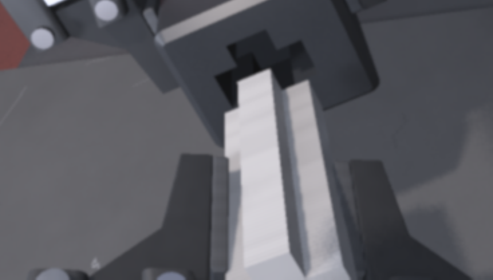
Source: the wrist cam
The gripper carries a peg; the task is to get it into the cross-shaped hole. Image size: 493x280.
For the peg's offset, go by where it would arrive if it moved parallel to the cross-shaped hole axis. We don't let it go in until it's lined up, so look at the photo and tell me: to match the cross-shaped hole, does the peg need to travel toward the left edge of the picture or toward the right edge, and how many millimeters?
Toward the left edge, 0.6 mm

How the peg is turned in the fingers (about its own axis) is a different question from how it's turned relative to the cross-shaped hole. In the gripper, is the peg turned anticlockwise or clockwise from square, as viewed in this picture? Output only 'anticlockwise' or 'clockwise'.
anticlockwise

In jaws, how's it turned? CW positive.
-29°
